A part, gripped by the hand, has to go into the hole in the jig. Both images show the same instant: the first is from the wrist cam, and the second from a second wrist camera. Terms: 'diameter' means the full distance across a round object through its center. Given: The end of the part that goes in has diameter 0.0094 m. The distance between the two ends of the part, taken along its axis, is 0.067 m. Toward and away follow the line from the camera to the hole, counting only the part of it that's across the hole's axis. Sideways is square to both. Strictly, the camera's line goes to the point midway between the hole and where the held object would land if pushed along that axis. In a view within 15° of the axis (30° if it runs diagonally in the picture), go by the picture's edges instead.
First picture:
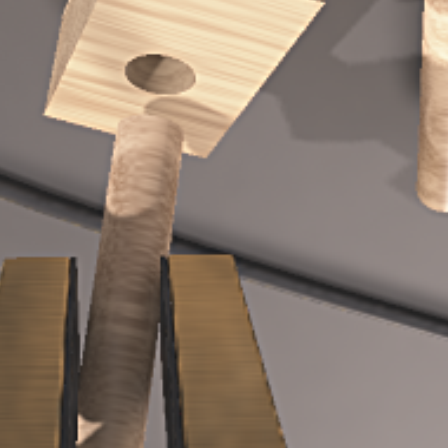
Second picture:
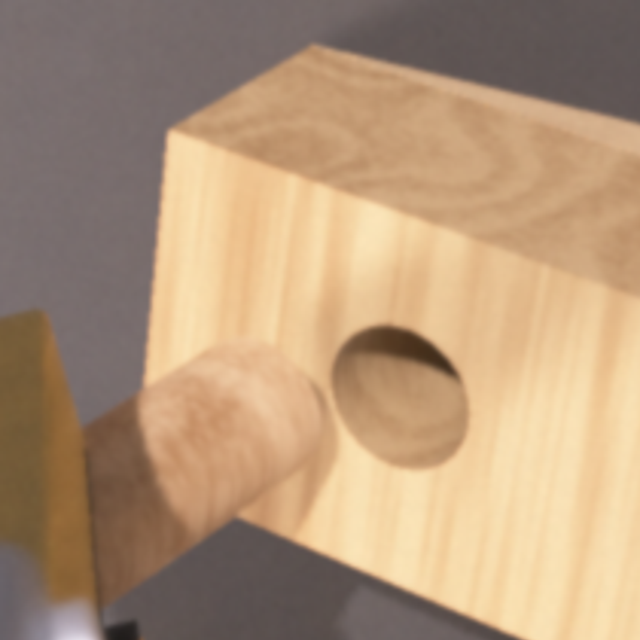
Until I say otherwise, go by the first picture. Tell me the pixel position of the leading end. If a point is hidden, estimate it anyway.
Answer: (150, 131)
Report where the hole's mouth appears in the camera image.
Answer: (160, 75)
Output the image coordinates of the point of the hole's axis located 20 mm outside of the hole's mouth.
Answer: (141, 205)
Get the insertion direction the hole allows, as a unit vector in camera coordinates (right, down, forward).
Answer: [0.13, -0.90, 0.41]
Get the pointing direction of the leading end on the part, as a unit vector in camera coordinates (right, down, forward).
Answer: [0.13, -0.93, 0.35]
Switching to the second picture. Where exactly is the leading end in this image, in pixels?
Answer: (257, 407)
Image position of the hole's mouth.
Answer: (399, 398)
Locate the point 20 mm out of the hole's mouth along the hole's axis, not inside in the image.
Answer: (226, 535)
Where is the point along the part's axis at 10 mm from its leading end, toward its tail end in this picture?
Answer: (160, 471)
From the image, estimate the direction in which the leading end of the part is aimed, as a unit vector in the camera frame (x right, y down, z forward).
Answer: [0.63, -0.40, 0.67]
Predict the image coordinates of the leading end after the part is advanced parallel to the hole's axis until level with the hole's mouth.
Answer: (295, 379)
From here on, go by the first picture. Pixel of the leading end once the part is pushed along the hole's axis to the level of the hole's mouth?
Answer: (154, 103)
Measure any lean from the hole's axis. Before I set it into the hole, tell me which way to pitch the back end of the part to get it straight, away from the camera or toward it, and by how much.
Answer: Toward the camera by 3.6°
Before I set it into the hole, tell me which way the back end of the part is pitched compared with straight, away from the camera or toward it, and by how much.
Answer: Away from the camera by 3.6°
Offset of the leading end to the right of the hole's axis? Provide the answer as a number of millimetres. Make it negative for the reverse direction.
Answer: 0
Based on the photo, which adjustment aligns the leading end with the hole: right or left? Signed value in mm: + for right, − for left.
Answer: 0
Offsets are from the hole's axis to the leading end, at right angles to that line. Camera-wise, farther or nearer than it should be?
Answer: Farther
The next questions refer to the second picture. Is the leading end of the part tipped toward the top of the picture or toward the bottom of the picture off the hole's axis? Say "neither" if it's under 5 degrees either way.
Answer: neither
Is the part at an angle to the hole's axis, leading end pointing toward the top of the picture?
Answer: no
